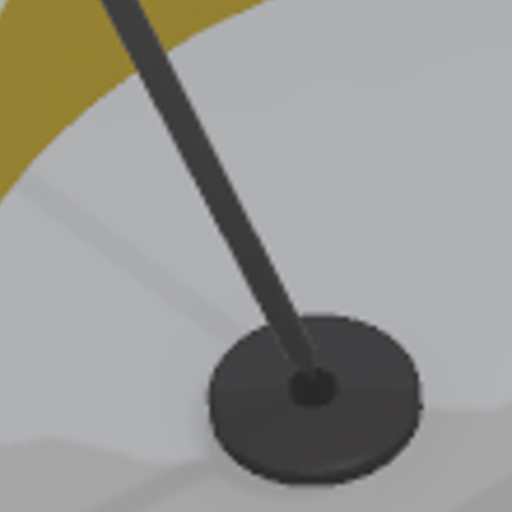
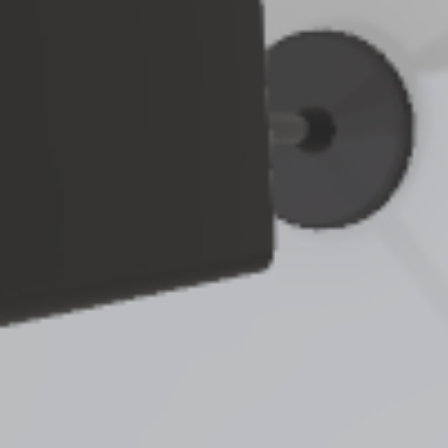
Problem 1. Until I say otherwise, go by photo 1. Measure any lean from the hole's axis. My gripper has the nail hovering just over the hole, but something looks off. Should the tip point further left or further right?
Further left.
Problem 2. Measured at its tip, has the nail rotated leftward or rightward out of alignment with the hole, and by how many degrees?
Rightward, 13°
